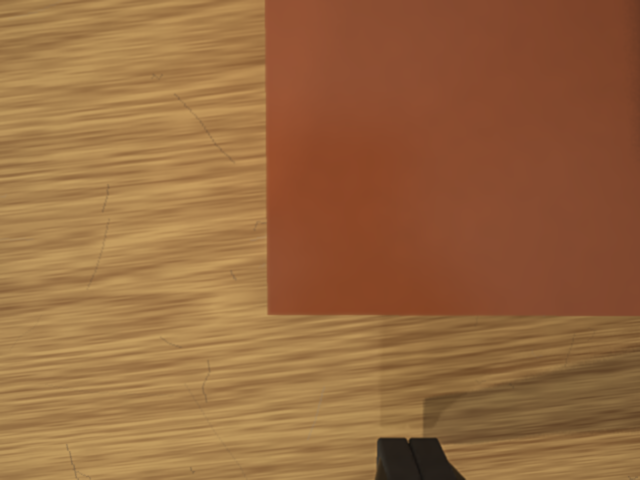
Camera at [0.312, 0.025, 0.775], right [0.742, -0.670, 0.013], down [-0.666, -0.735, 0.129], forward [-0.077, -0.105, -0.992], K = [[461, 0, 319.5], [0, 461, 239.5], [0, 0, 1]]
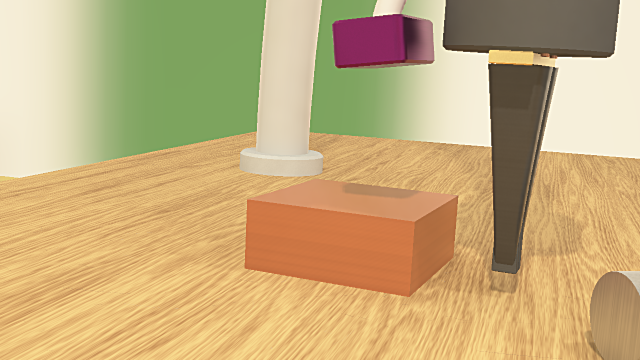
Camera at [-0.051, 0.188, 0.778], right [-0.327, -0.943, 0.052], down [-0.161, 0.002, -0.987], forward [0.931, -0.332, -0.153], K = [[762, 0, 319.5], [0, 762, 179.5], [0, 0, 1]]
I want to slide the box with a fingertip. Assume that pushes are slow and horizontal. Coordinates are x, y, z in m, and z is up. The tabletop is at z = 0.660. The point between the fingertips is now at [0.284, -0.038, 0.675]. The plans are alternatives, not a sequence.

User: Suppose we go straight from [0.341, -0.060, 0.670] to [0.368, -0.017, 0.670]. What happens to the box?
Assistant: It slides, and turns counterclockwise by about 10° (seen from above).

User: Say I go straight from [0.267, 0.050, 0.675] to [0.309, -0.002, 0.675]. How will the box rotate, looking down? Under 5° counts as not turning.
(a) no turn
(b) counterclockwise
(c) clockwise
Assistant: b

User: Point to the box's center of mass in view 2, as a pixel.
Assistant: [356, 230]

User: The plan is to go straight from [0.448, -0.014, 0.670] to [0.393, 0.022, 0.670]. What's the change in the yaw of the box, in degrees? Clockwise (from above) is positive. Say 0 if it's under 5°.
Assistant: -16

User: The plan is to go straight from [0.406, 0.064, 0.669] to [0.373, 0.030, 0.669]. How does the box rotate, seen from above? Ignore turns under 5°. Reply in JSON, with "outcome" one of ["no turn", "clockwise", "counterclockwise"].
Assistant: {"outcome": "no turn"}

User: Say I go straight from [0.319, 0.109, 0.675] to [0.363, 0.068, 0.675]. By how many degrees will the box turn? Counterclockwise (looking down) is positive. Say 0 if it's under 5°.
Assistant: -15

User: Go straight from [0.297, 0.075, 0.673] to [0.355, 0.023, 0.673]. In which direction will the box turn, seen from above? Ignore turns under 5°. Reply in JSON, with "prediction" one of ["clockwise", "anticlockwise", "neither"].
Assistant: {"prediction": "neither"}

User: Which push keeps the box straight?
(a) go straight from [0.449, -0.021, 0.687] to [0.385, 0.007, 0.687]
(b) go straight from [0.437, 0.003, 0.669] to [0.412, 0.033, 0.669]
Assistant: (a)

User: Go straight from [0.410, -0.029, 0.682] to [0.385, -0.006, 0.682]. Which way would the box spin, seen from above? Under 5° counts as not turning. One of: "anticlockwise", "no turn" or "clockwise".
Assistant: no turn
